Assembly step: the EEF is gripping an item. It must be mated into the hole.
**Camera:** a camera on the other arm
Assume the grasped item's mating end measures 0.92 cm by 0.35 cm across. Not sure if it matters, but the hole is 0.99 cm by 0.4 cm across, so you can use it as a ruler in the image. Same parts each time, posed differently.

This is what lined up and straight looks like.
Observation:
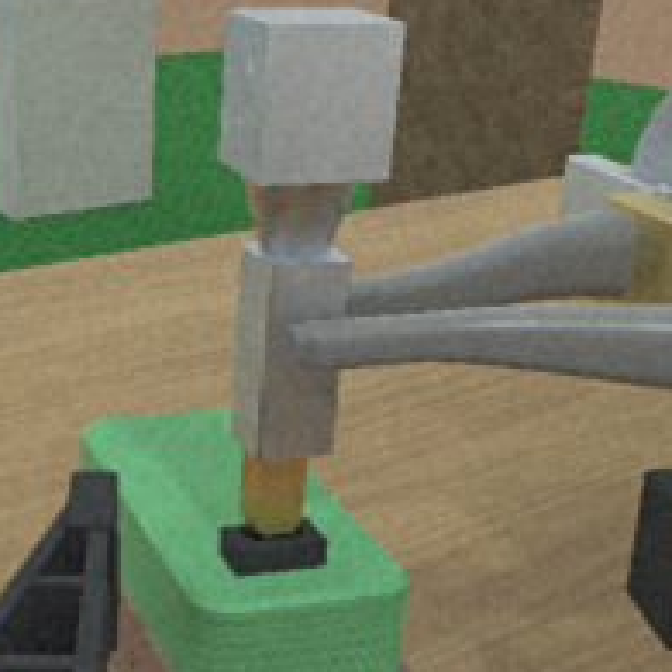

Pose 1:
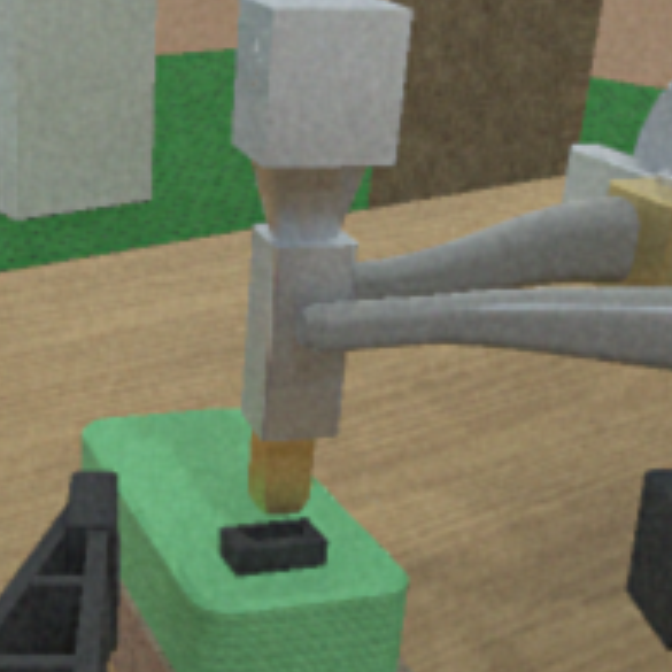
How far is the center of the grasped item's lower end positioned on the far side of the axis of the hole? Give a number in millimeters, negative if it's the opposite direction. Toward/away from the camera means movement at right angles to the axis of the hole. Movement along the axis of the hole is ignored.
3.9
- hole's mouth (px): (273, 531)

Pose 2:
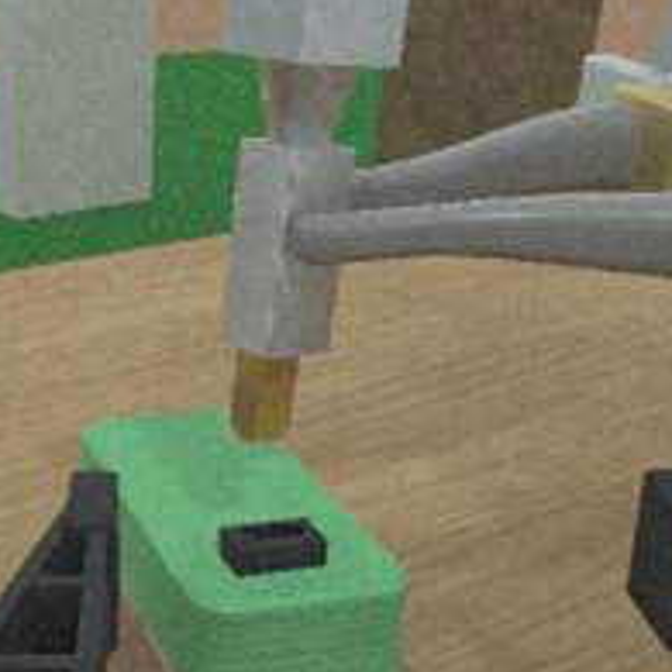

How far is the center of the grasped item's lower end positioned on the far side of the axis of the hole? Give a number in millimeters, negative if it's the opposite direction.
3.7
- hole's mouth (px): (273, 531)

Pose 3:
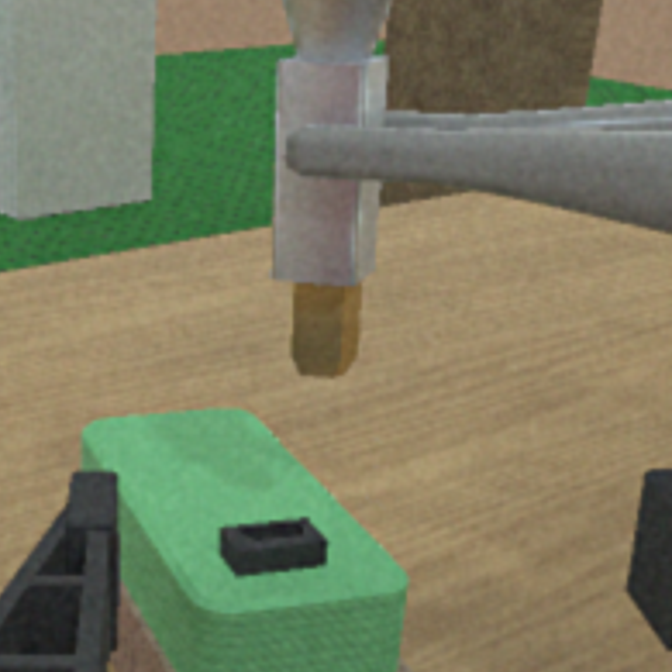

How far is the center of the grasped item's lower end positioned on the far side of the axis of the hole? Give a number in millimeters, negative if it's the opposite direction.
1.7
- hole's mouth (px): (273, 531)

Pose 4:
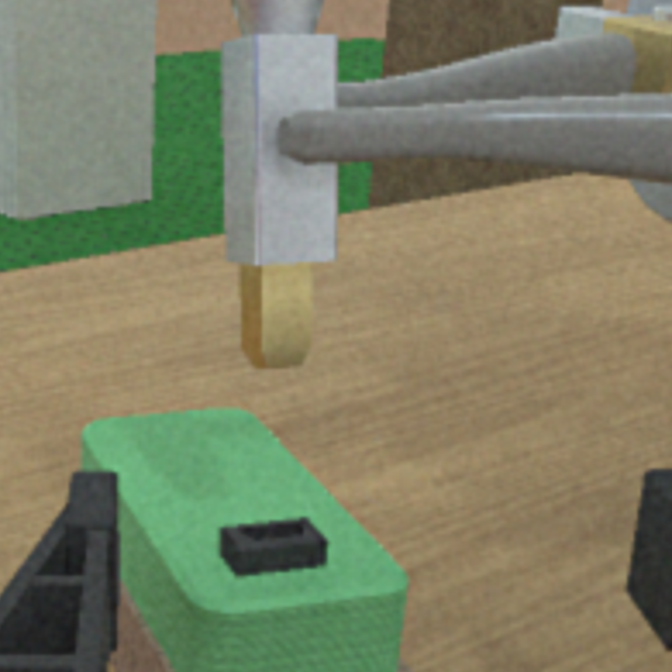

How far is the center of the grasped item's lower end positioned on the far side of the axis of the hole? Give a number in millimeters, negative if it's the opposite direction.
-5.1
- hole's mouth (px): (273, 531)

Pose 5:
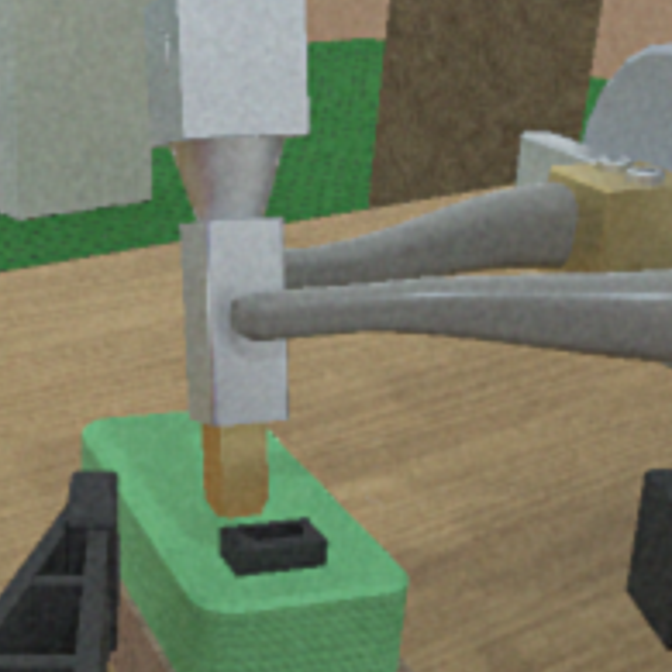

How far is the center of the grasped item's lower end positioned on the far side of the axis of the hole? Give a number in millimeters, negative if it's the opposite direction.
-1.6
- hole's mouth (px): (273, 531)

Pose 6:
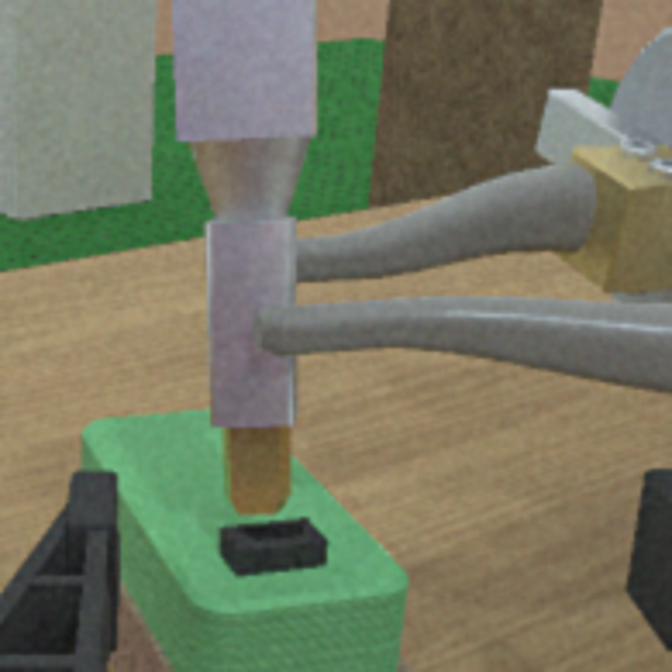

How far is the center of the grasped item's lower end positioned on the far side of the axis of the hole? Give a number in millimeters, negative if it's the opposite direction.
-1.1
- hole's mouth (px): (273, 531)

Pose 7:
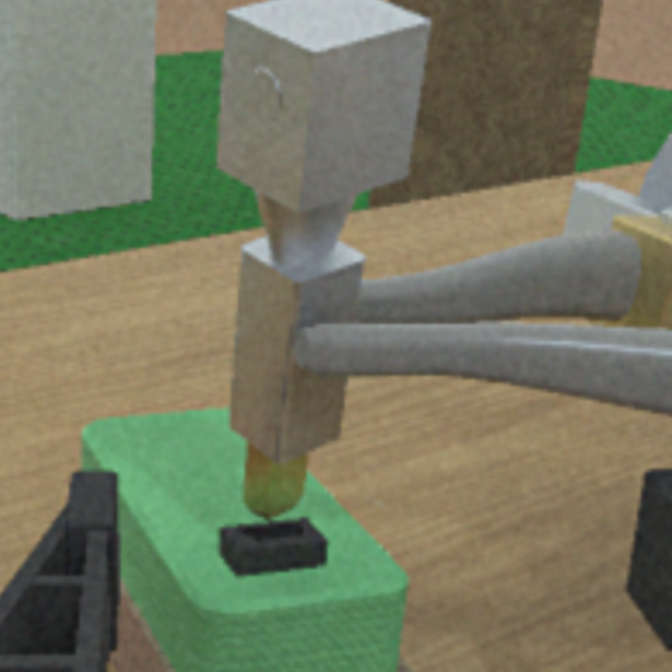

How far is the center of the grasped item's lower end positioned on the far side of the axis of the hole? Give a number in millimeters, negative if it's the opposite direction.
0.0
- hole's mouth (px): (273, 531)
